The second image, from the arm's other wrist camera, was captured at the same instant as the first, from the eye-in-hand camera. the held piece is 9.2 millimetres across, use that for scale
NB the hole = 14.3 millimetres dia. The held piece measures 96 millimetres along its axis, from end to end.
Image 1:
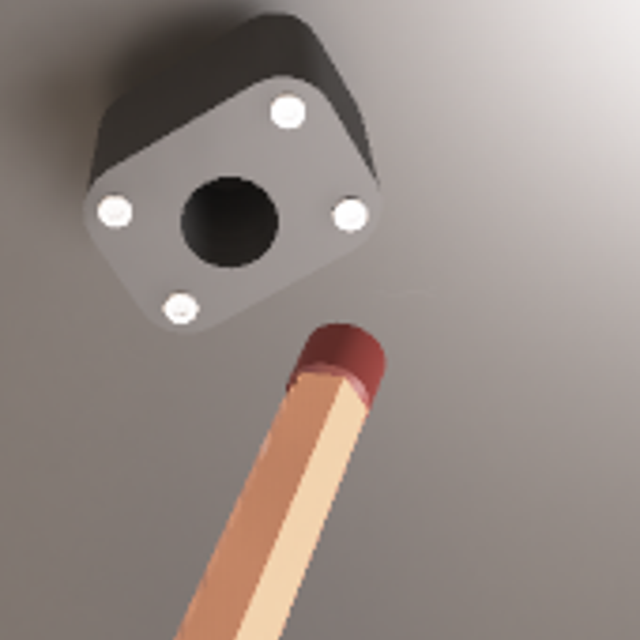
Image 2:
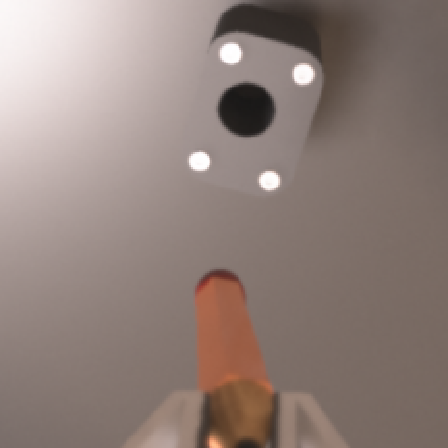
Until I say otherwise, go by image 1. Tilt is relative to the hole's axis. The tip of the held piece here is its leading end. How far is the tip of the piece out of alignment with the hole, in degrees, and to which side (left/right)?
18.4 degrees, right
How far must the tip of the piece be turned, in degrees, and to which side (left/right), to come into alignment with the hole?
18.4 degrees, left
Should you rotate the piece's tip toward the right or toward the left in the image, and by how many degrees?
Toward the left, 18.4°
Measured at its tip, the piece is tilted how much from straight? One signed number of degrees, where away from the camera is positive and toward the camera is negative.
-8.8°
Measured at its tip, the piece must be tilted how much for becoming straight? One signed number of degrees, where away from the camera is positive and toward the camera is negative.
+8.8°
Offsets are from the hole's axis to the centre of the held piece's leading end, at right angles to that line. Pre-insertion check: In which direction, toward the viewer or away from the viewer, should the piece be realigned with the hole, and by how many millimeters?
Away from the viewer, 9.0 mm
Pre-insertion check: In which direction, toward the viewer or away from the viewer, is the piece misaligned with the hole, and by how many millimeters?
Toward the viewer, 9.0 mm
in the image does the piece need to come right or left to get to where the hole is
left
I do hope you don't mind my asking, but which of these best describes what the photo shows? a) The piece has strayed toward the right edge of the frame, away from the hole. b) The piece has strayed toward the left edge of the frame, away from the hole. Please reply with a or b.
a
